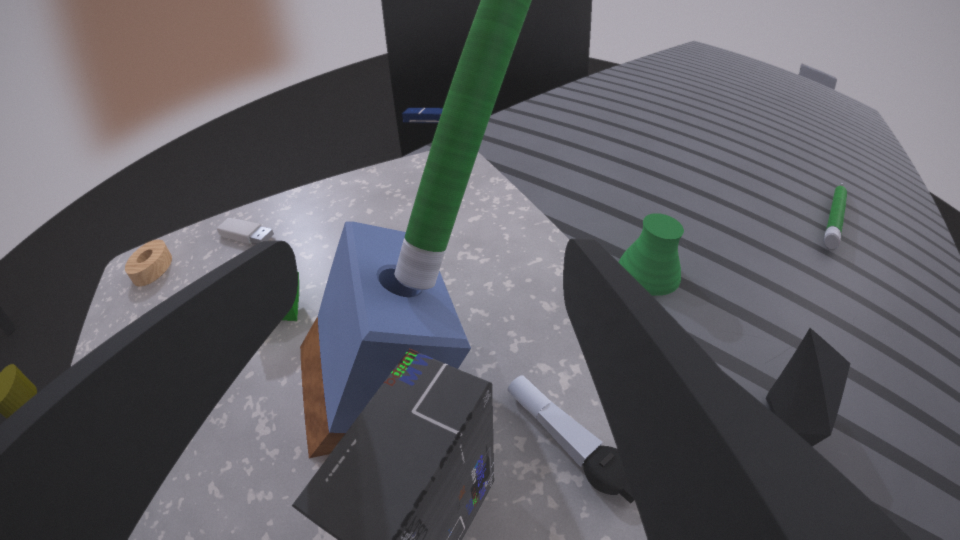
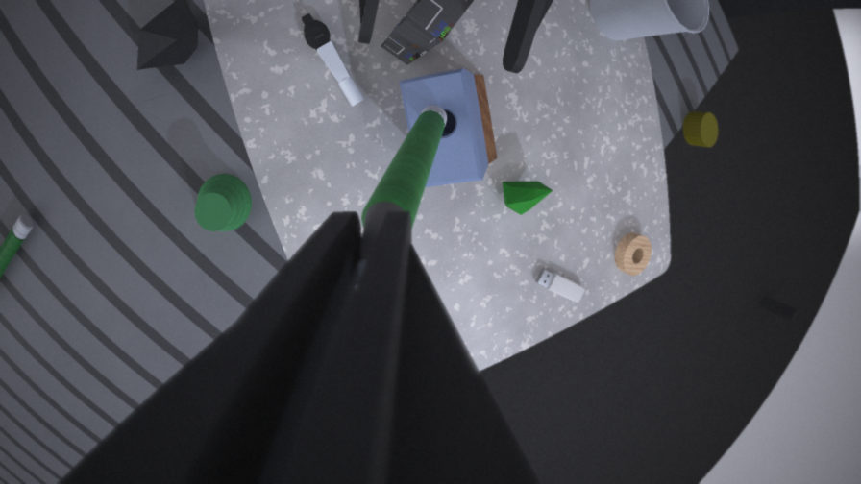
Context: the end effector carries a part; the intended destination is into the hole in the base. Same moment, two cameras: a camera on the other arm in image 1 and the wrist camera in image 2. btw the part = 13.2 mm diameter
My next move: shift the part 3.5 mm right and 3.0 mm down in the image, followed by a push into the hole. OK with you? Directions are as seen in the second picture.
Not yet. Swing the part's back end 5° left and 11° up in the image, pivoting on its leading end. Then make that move, and slide it straight in.
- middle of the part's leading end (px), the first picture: (414,281)
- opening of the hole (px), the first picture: (400,280)
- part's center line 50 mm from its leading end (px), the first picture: (462,125)
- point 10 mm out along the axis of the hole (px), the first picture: (410,255)
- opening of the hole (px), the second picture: (441,123)
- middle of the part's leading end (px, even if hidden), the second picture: (433,117)
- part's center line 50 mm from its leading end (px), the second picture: (419,148)
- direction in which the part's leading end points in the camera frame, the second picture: [0.12, -0.53, 0.84]
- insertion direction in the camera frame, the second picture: [0.20, -0.35, 0.91]
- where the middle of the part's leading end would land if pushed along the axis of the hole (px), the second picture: (435,117)
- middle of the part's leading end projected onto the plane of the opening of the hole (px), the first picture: (410,288)
